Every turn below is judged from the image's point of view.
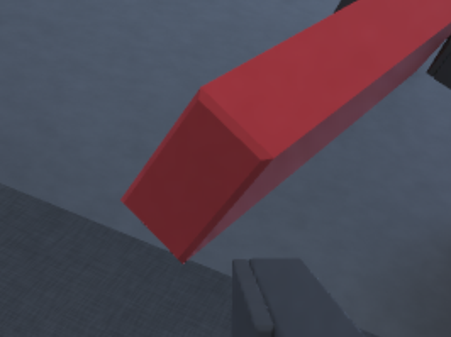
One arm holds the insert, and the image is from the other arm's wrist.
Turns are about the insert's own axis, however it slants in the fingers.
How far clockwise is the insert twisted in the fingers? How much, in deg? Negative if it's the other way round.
+6.8
